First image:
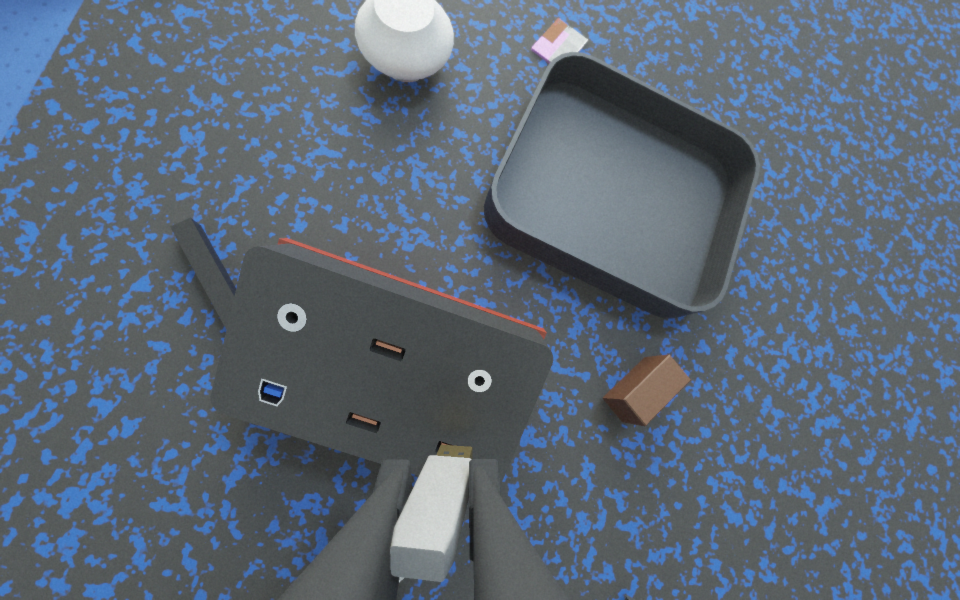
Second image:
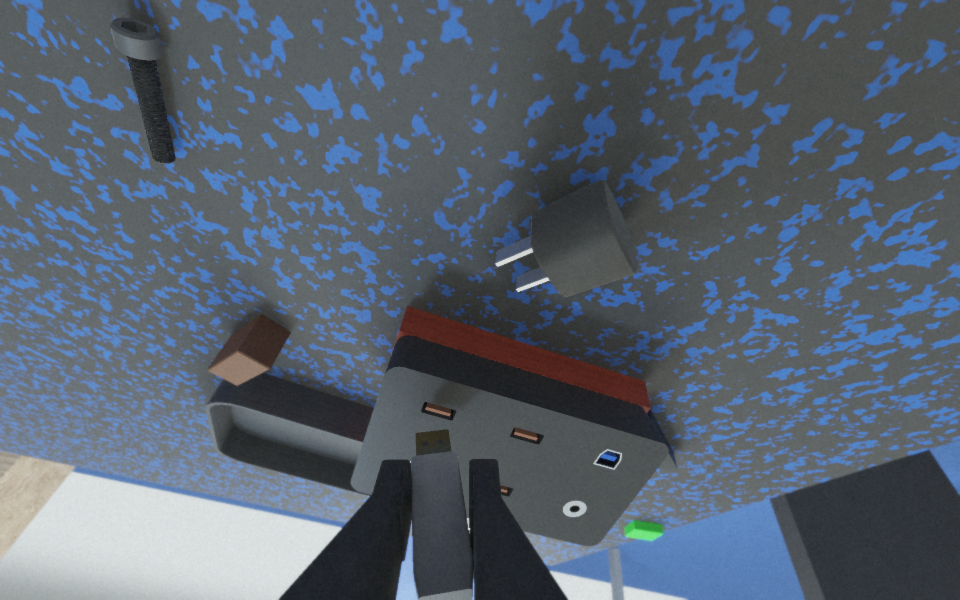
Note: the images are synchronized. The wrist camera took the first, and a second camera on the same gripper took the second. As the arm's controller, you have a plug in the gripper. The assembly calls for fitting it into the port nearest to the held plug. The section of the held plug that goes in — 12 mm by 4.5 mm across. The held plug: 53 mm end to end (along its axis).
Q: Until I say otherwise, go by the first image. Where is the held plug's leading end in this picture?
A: (456, 451)
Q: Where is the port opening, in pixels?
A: (452, 451)
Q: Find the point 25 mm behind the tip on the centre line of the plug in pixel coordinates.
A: (442, 492)
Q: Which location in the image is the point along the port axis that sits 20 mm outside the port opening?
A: (449, 485)
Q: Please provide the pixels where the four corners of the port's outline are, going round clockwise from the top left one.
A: (438, 440), (469, 450), (465, 461), (434, 452)
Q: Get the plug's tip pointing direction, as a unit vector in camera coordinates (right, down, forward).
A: [0.14, -0.13, 0.98]
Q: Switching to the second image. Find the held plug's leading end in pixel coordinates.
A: (432, 434)
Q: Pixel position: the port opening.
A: (438, 411)
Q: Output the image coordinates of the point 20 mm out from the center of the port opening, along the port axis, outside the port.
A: (434, 452)
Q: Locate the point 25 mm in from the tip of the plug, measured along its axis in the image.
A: (437, 497)
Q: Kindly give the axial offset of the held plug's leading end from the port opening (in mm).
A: 7.2
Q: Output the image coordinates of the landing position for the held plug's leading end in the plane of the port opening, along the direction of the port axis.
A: (433, 421)
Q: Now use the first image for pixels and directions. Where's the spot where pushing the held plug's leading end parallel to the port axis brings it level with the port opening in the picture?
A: (457, 440)
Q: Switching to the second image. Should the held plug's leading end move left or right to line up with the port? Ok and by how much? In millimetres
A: 1.4 mm right
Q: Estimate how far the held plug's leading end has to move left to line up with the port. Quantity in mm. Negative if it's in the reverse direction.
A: -1.4
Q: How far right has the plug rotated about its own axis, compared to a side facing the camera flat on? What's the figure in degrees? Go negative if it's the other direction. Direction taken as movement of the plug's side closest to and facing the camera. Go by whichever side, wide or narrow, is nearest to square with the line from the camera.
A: 1
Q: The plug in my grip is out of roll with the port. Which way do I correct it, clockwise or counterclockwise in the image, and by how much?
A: Clockwise, by 20°.
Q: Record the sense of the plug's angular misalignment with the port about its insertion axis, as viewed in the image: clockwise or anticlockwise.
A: anticlockwise
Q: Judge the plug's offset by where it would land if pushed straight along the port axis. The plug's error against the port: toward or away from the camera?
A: Away
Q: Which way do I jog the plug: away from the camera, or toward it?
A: toward
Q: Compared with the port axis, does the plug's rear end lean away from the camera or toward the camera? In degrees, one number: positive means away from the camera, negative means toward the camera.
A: 3
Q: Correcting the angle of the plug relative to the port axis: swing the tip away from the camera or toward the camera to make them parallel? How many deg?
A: 3 degrees away
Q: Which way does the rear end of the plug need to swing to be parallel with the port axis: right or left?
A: left
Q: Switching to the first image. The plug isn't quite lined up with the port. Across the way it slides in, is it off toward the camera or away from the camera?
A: toward
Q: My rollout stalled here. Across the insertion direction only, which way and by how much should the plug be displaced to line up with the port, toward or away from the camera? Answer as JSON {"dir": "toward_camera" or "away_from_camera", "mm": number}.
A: {"dir": "away_from_camera", "mm": 4.8}
